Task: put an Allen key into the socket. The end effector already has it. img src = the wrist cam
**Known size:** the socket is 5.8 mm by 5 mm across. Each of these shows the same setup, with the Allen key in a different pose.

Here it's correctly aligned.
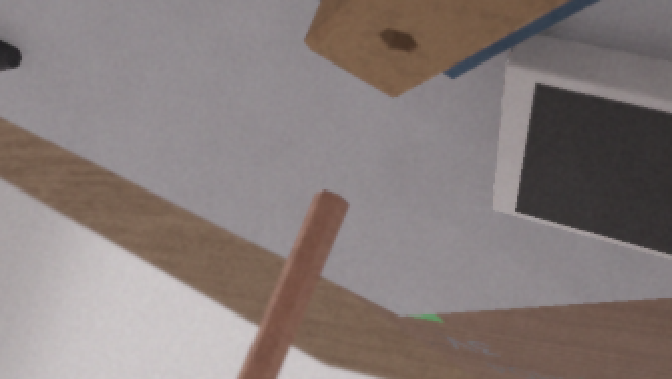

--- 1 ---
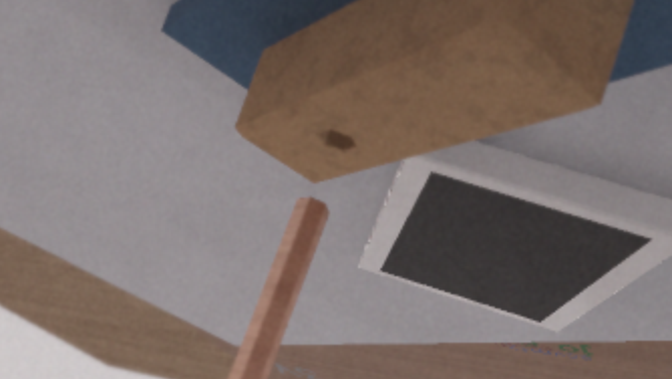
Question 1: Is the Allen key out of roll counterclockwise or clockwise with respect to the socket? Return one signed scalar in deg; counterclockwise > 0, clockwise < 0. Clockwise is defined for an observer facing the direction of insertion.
-8
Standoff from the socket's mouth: 10.0 mm

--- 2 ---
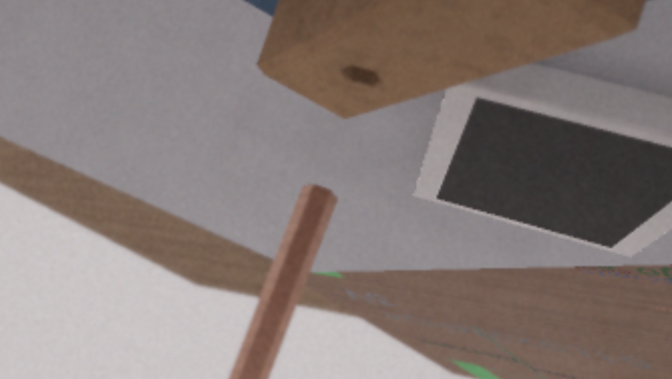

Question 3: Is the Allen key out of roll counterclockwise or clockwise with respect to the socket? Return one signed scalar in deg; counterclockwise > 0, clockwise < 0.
-3
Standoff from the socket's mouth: 16.3 mm
